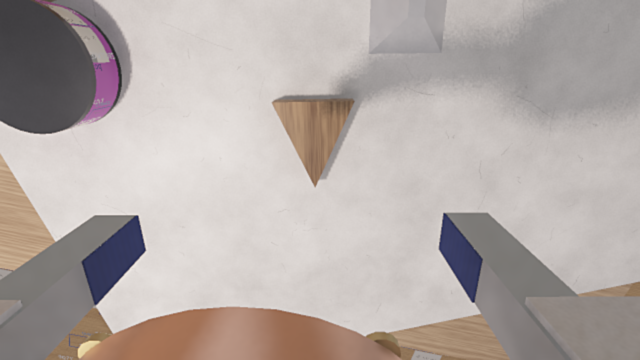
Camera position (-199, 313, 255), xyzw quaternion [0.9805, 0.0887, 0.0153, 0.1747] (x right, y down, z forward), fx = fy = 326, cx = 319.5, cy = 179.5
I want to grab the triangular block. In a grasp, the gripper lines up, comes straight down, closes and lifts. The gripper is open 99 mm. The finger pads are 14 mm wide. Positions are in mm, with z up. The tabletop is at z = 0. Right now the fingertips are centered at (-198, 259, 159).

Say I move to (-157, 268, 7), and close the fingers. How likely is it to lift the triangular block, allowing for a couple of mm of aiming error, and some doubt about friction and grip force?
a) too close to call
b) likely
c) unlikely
c

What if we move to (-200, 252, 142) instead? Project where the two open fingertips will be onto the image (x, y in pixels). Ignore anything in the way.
(161, 223) and (416, 222)

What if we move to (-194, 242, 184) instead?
(113, 328) and (466, 327)

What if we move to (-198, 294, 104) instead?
(204, 105) and (422, 103)

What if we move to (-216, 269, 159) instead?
(88, 196) and (397, 194)
